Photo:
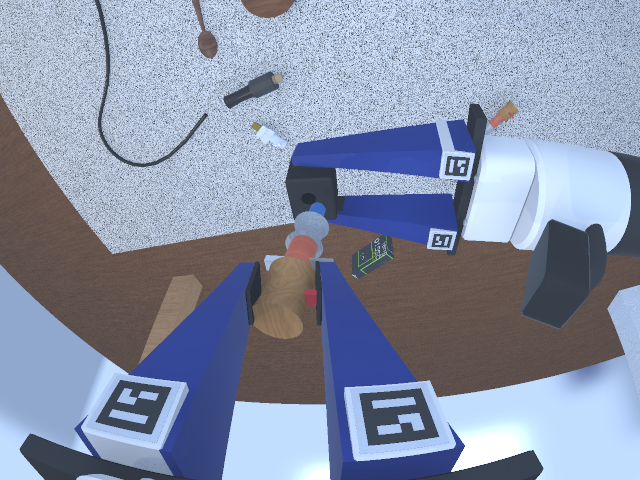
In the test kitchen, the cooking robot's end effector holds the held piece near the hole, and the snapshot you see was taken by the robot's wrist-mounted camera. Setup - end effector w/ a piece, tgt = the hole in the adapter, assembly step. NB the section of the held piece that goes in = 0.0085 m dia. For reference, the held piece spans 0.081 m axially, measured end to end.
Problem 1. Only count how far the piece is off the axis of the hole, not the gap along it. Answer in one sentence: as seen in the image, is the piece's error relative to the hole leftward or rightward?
Its error is rightward.
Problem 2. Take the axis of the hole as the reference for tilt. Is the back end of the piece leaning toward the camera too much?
Yes
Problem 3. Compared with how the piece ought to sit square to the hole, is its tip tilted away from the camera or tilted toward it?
Away from the camera
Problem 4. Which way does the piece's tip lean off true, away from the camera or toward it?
Away
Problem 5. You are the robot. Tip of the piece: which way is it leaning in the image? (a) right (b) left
a
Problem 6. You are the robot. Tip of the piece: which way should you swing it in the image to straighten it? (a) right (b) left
b
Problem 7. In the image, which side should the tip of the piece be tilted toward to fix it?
Left
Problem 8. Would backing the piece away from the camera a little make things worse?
No
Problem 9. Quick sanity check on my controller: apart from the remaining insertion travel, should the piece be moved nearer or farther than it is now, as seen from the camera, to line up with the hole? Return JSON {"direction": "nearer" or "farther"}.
{"direction": "farther"}
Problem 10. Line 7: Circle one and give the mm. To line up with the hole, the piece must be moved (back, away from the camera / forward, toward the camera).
Back, away from the camera, 2 mm
